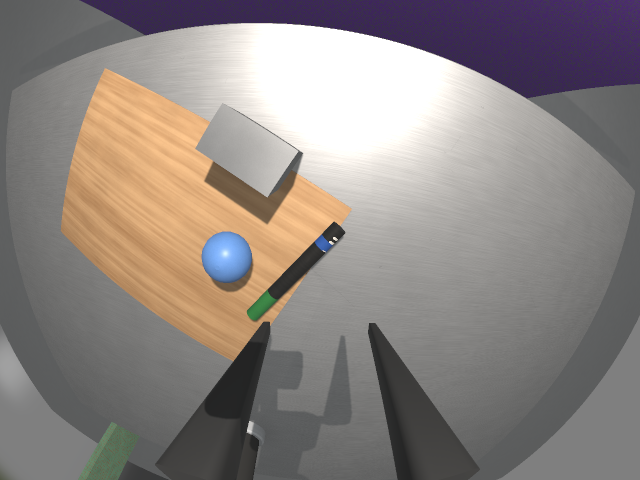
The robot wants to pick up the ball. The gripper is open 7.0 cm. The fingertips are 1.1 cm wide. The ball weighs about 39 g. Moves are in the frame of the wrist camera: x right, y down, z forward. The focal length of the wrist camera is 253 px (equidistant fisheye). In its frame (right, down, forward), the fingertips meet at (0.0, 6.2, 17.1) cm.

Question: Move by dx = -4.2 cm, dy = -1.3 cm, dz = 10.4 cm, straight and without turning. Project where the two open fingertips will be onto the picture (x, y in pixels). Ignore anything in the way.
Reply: (250, 283) and (312, 285)

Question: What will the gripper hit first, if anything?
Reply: The table

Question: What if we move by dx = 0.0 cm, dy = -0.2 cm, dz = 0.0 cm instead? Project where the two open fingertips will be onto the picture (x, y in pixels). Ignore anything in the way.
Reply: (270, 323) and (368, 325)

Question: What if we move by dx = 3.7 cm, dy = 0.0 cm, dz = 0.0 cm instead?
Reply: (321, 327) and (416, 324)

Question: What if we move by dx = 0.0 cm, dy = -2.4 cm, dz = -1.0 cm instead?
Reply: (265, 297) and (372, 299)

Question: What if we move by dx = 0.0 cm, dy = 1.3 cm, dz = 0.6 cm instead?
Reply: (272, 340) and (366, 341)

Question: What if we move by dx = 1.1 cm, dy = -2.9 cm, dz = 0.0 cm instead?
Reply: (284, 286) and (385, 287)

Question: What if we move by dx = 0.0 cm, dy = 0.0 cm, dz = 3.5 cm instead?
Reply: (278, 312) and (360, 313)

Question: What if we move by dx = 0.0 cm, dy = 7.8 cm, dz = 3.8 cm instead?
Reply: (282, 388) and (356, 388)
